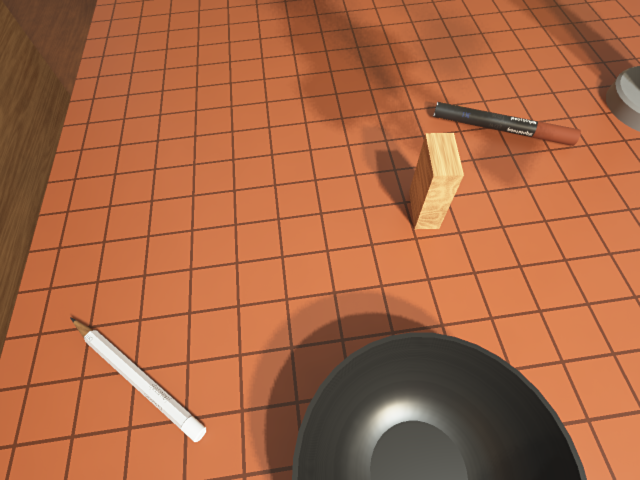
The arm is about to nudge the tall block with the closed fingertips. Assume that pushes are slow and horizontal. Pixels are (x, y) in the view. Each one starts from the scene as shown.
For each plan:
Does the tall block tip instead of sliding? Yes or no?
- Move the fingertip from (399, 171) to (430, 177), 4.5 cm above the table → Yes
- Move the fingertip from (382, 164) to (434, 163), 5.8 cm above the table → Yes
